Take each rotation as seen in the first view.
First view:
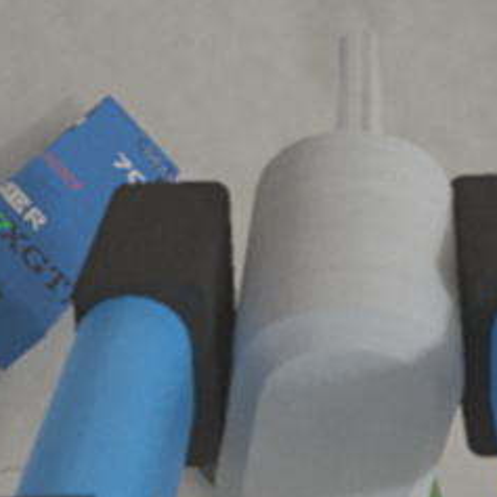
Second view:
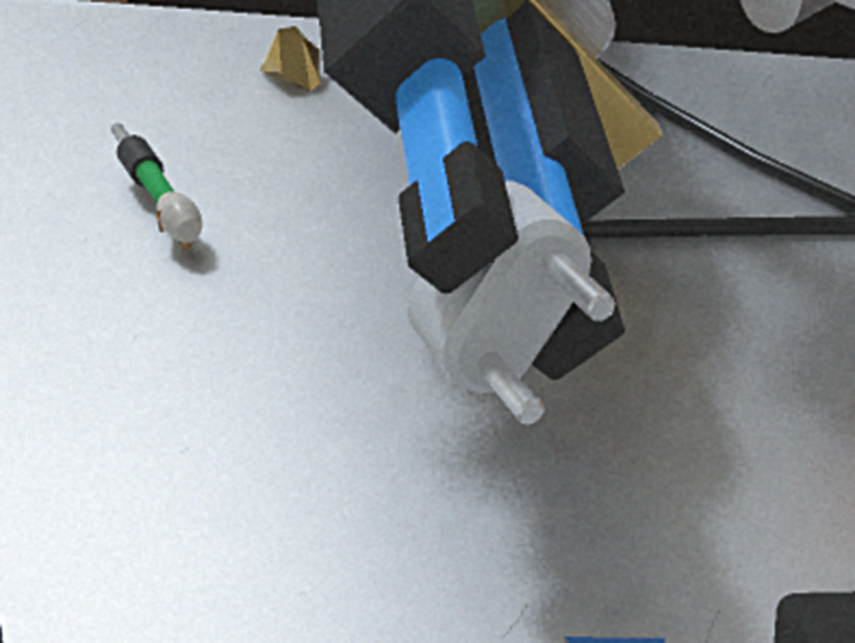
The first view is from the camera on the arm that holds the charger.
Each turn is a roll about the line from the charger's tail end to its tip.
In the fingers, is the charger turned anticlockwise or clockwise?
clockwise

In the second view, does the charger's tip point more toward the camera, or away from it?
toward

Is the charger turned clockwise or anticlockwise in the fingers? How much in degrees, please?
9.7 deg clockwise
